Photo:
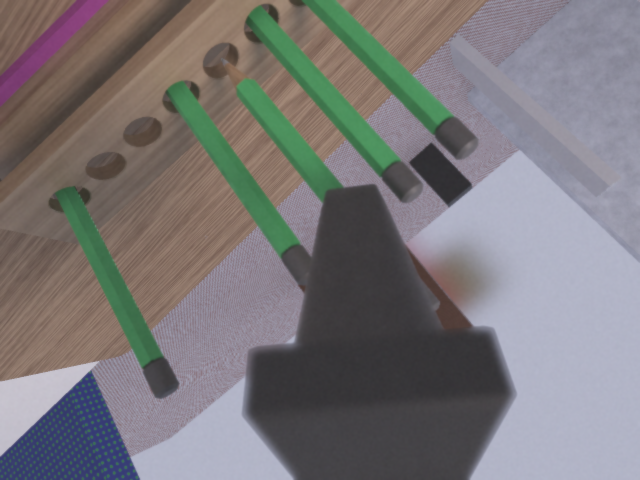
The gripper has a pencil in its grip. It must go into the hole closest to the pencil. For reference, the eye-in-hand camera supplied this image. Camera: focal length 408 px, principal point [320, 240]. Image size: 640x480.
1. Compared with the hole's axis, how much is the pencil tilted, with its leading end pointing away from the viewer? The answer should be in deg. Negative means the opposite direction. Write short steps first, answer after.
If it were straight, the pencil would be seen about 45° from end-on
It's seen about 45° from end-on
Its rear end leans 45 - 45 = 0°
Answer: 0
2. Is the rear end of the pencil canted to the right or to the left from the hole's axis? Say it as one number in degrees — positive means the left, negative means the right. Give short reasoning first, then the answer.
Leading end at [221, 58]
50 mm back along its center line: [308, 164]
If it were straight, that would be at [307, 165]
The difference has a component of 1.4 px to the right
At about 3.5 px/mm, that's 1.4 / 3.5 = 0.4 mm
Its rear end leans asin(0.4 / 50) = 0° that way
Answer: 0
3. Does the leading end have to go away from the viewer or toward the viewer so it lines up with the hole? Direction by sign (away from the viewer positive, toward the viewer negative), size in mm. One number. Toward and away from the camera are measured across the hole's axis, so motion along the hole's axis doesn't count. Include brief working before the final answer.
Leading end at [221, 58], hole at [221, 61]
Gap along the axis ≈ 1.4 mm
Pushed straight in, it lands at [219, 56]
Its miss has a component of 5.4 px toward the viewer
Scale that way ≈ 2.4 px/mm
Offset = 5.4 / 2.4 = 2.3 mm
Answer: 2.3
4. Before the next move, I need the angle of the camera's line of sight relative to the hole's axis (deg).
45°
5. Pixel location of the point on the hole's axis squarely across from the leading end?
[223, 64]
